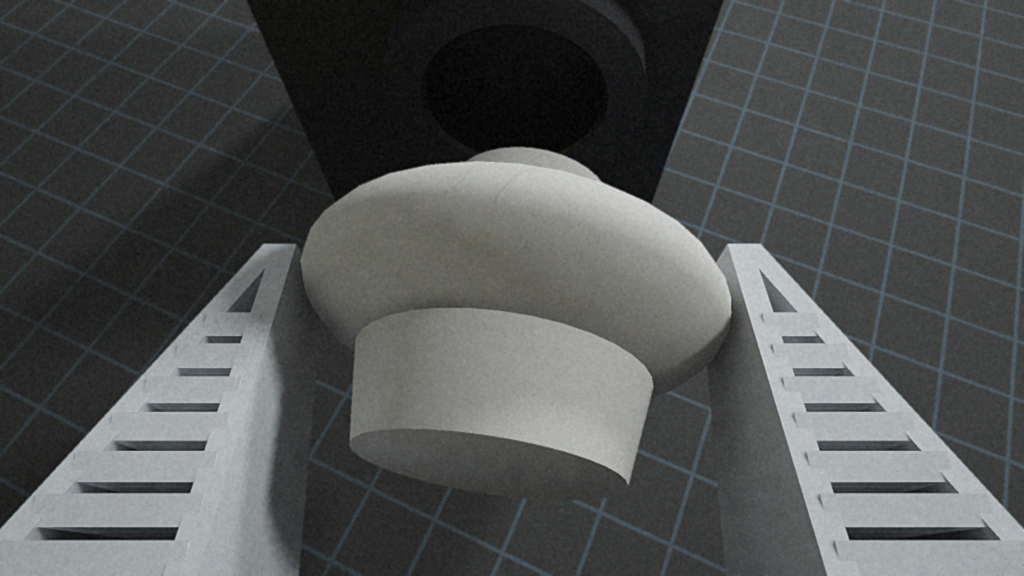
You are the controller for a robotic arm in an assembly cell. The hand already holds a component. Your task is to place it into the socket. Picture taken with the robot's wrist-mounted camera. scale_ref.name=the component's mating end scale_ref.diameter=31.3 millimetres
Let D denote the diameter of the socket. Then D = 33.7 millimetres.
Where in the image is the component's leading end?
(528, 202)
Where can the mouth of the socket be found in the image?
(513, 104)
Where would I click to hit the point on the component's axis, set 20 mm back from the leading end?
(511, 317)
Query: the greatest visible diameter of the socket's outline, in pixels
179 px
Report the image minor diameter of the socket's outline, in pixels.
132 px
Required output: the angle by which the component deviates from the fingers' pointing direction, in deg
8°
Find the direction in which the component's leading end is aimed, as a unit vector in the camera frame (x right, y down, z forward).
[0.14, -0.87, 0.47]
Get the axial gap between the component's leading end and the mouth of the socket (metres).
0.0281 m
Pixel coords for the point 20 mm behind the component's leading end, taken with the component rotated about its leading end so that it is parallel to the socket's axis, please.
(523, 320)
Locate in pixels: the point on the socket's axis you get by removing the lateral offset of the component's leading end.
(505, 228)
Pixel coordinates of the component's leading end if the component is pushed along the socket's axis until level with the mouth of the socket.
(535, 73)
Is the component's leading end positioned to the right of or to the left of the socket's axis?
Right
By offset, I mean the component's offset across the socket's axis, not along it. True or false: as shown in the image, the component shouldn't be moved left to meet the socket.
False
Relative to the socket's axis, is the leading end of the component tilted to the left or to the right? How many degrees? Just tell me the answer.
Right, 5°
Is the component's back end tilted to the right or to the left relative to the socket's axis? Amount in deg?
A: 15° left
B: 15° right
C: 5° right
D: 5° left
D
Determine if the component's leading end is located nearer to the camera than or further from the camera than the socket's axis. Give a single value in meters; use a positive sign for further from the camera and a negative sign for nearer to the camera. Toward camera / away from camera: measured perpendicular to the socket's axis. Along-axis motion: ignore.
-0.0078
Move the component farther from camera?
Yes
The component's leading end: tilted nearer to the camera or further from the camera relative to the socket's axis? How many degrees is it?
Further, 1°
